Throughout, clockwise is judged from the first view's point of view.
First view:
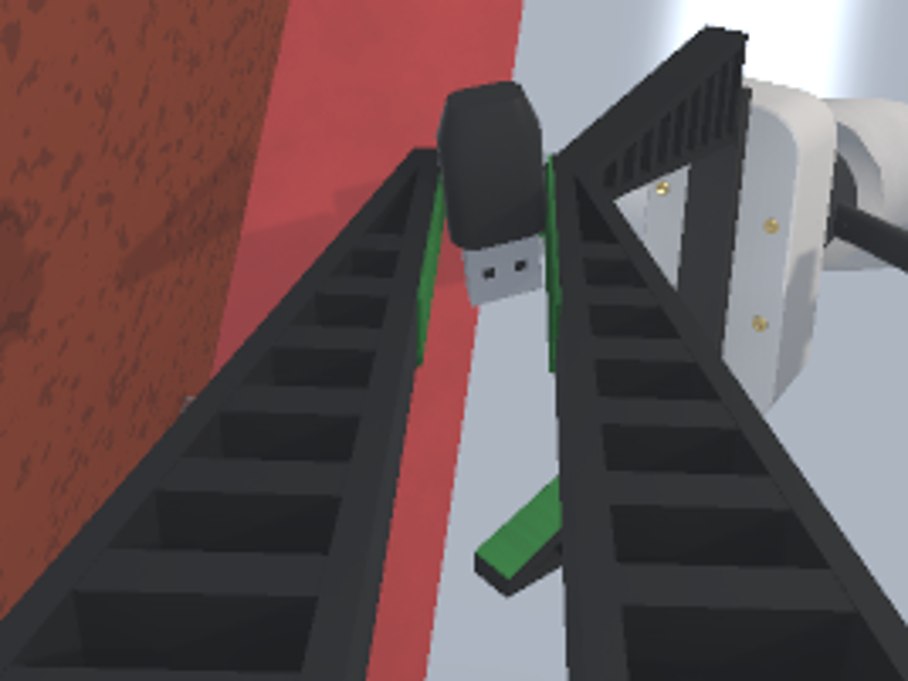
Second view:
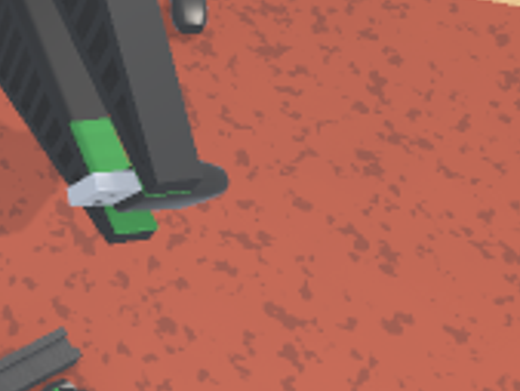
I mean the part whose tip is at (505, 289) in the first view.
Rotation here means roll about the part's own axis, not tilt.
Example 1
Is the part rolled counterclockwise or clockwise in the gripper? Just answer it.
counterclockwise
